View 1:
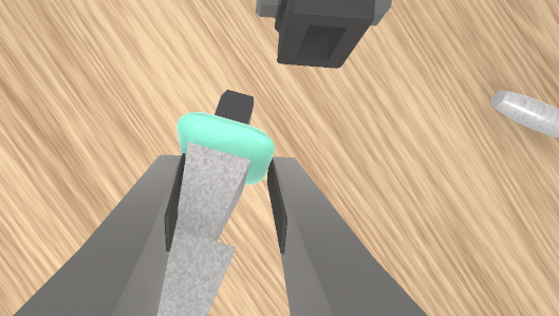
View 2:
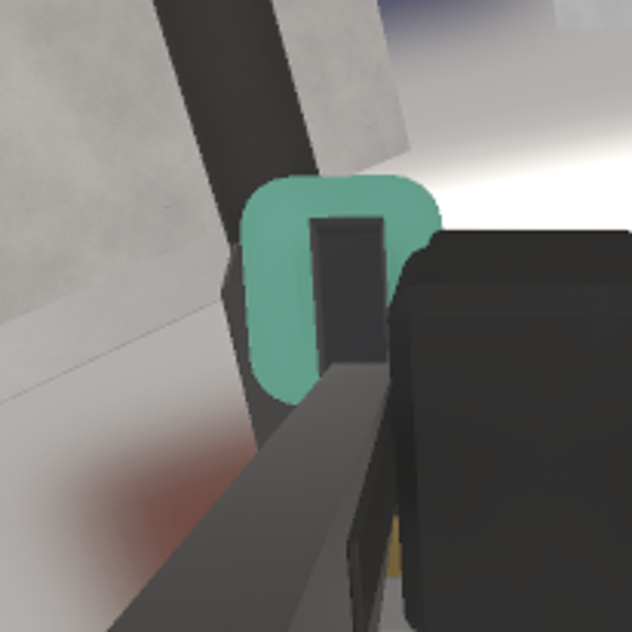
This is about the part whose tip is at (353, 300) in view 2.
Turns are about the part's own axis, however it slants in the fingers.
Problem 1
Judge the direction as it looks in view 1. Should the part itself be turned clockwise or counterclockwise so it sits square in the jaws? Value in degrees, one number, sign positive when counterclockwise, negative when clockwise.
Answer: 2
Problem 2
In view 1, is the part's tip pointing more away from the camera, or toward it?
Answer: away
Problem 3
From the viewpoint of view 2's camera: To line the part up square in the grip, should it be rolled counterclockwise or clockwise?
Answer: clockwise
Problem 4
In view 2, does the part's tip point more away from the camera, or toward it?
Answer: toward
